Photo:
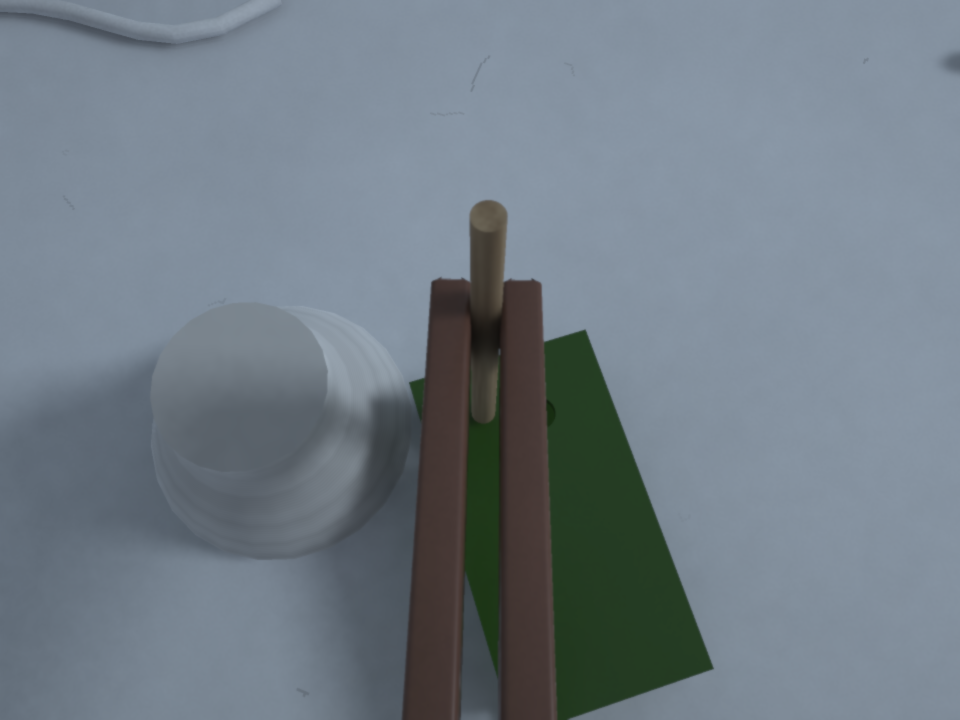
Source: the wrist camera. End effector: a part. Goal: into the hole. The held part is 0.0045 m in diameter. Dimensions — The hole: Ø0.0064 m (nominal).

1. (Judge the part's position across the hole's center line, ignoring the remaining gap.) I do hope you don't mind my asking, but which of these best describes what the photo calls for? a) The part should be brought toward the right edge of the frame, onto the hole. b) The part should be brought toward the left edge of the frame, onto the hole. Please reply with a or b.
a

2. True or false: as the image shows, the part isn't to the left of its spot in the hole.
False

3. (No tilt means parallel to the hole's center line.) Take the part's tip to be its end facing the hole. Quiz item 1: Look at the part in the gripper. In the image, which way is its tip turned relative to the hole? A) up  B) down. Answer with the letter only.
B

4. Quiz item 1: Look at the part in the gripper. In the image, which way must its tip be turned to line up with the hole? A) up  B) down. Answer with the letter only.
A

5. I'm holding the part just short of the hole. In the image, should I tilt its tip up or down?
Up
